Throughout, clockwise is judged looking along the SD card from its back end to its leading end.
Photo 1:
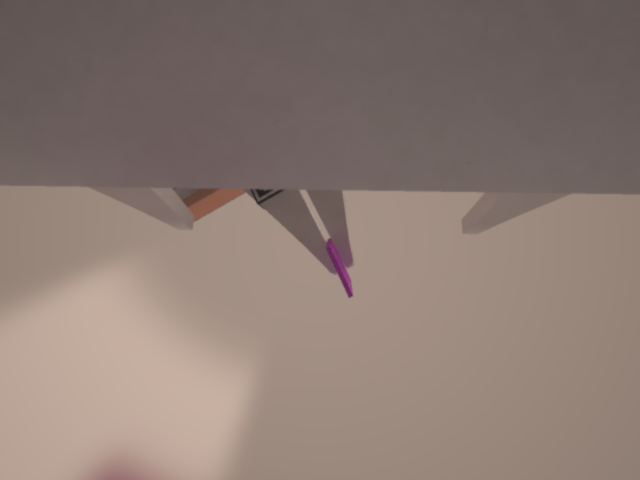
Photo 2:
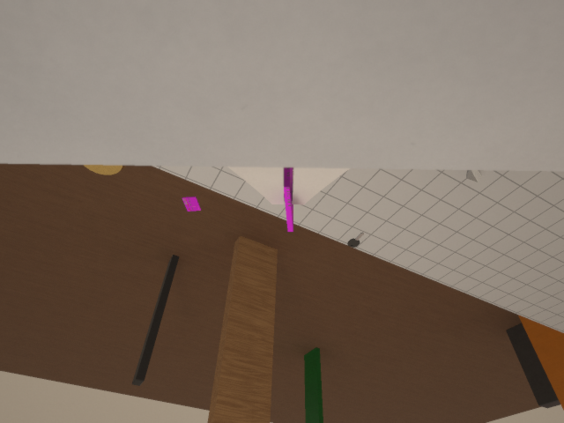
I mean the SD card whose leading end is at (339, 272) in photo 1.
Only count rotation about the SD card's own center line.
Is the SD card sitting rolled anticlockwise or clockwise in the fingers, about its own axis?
Anticlockwise

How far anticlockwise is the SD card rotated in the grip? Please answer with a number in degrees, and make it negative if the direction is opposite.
4.2

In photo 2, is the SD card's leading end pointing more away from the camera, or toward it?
Away
